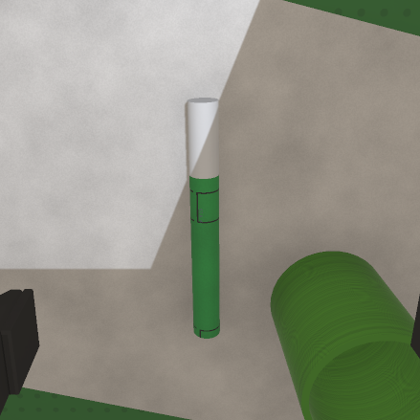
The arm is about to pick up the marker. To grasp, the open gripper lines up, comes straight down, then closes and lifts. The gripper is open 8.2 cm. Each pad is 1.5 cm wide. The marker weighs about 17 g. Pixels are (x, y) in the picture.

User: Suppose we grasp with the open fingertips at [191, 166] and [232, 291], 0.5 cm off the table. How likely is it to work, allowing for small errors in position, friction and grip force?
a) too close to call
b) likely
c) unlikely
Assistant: c
